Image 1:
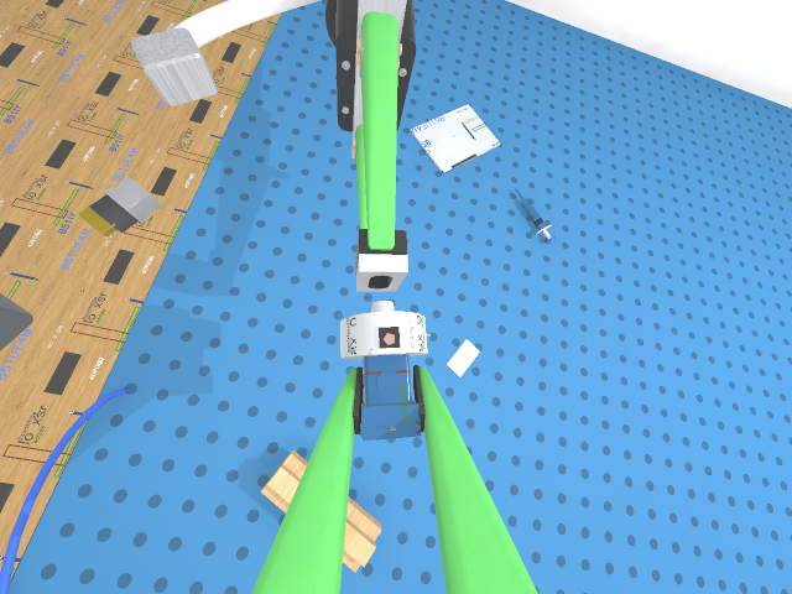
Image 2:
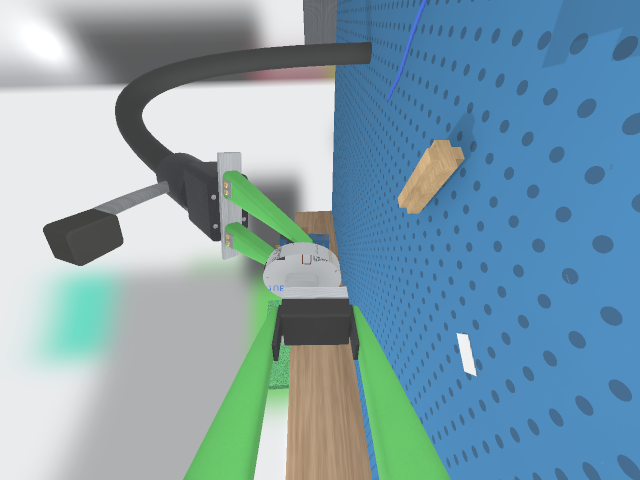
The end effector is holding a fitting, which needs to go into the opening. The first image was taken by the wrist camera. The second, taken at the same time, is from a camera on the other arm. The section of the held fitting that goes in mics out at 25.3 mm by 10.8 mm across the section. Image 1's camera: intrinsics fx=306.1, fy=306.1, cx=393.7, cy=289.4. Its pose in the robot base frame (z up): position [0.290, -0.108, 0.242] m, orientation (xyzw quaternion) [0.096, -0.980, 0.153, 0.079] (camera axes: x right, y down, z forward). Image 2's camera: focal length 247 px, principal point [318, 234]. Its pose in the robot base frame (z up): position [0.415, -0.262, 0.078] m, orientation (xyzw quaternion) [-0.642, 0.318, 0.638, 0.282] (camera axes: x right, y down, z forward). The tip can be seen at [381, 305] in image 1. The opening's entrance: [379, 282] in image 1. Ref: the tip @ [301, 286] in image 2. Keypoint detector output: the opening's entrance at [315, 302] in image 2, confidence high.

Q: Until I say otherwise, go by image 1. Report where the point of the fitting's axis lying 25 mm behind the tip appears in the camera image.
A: [383, 354]
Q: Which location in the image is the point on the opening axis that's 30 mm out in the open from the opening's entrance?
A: [381, 335]
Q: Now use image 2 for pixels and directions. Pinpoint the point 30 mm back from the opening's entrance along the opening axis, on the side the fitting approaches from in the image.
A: [315, 274]
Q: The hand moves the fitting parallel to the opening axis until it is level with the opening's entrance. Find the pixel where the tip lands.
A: [300, 301]
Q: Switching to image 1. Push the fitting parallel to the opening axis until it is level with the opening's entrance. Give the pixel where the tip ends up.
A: [381, 277]
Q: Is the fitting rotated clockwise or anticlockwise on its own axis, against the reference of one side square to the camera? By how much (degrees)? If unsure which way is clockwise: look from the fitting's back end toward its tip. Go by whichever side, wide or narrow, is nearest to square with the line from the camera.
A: 5.1° clockwise
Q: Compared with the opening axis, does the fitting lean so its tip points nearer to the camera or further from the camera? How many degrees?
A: 0.3° nearer
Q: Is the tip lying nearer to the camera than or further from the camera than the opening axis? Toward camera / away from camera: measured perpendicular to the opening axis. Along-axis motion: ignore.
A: nearer
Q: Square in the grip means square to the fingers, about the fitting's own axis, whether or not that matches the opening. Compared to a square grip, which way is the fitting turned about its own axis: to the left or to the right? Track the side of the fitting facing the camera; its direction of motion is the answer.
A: right
